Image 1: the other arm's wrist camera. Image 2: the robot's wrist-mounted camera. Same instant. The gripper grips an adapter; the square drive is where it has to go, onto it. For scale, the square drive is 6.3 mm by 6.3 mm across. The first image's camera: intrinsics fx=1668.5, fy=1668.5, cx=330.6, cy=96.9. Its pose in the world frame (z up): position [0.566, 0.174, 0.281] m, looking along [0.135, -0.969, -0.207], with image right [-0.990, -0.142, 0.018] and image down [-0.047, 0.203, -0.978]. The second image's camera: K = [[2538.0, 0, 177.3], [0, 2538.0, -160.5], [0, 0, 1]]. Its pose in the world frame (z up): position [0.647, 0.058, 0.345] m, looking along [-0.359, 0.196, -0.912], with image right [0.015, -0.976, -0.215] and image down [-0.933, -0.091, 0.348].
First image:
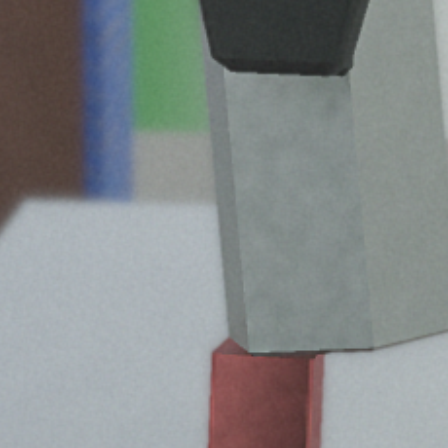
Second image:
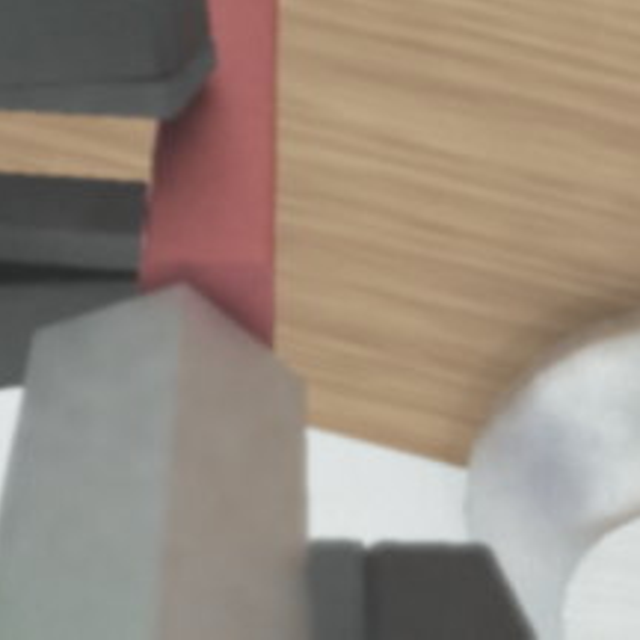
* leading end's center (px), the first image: (343, 335)
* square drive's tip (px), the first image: (269, 347)
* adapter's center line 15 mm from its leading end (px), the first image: (320, 87)
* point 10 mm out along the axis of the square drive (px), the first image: (276, 186)
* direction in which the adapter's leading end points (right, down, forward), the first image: [0.09, 1.00, 0.01]
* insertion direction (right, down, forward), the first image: [-0.04, 1.00, 0.03]
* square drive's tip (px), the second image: (207, 321)
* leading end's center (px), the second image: (157, 424)
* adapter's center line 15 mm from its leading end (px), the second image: (140, 589)
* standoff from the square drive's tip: 1 mm
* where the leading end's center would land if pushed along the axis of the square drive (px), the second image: (158, 406)
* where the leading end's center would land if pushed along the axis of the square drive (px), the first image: (342, 359)

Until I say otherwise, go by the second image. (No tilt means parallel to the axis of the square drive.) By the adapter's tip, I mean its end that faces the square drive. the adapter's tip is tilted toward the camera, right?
no

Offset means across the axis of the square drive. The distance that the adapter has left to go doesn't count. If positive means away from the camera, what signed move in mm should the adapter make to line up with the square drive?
-5 mm

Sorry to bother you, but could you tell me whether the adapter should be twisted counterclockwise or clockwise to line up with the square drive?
Clockwise

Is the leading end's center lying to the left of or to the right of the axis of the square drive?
left

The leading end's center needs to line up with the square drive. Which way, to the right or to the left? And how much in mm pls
right, 2 mm
